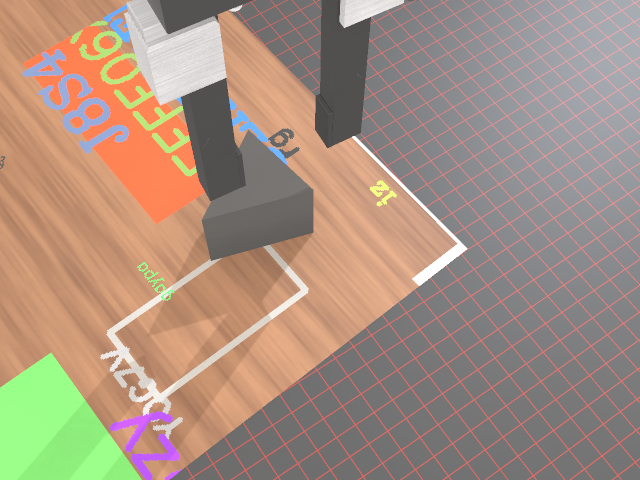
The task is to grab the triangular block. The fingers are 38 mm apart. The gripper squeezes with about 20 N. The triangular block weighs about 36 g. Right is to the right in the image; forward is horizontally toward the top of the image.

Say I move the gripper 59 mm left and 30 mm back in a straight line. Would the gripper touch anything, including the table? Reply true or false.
false
